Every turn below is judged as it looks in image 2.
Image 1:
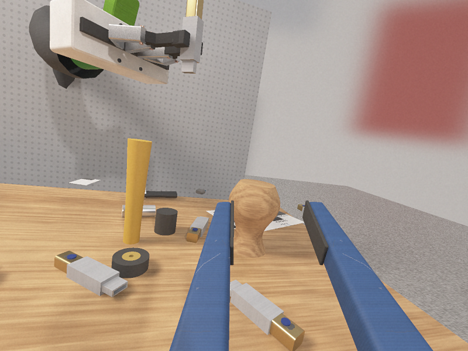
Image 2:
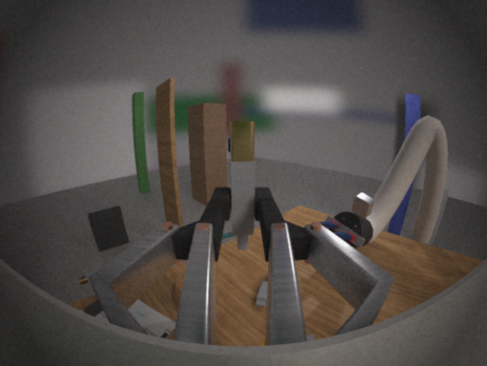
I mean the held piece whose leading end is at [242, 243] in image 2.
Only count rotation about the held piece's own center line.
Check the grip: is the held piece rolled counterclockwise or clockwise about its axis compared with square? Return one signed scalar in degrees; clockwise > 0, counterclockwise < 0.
-5
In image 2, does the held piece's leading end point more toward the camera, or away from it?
away
